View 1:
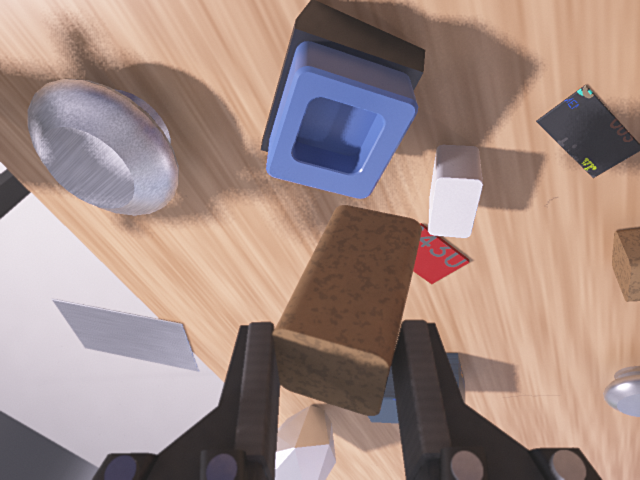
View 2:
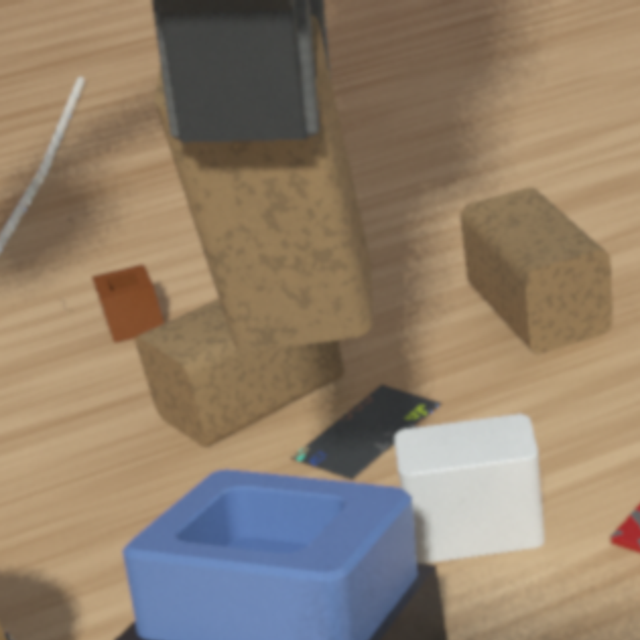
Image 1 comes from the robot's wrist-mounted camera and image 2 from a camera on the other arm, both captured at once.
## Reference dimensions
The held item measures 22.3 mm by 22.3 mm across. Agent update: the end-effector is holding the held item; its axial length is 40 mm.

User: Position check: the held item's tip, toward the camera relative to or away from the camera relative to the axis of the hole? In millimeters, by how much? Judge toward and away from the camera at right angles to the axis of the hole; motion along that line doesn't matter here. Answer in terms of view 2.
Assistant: Away, 7.5 mm
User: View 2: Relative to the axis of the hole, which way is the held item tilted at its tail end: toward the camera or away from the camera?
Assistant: Toward
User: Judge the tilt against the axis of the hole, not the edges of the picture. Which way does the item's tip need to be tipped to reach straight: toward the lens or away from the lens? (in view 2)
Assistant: Toward the lens, by 18°.
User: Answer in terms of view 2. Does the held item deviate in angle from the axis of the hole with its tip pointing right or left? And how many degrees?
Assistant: Right, 9°
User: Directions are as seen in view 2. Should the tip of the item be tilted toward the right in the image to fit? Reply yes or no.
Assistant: no
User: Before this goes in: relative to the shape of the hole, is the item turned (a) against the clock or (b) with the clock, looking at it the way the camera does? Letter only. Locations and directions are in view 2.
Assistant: a
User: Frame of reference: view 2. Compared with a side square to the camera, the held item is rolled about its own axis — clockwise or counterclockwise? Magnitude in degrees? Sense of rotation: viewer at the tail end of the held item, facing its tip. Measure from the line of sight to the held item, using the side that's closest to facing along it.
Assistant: Clockwise, 10°
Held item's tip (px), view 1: (374, 245)
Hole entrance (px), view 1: (336, 139)
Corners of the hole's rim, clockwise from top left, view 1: (312, 94), (388, 117), (357, 176), (289, 158)
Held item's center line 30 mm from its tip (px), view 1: (342, 335)
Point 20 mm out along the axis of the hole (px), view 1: (339, 183)
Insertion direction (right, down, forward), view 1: [-0.01, -0.74, 0.67]
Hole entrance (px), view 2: (262, 517)
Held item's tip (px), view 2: (303, 302)
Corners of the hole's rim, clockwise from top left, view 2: (169, 538), (230, 485), (350, 498), (297, 554)
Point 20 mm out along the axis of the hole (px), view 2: (247, 404)
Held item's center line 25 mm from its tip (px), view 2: (264, 158)
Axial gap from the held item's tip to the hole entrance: 33.6 mm
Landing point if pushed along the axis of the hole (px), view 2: (323, 494)
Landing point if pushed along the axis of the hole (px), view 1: (364, 164)
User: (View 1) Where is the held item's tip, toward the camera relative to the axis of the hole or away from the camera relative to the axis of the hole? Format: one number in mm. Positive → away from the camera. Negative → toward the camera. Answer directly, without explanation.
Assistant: 10.6
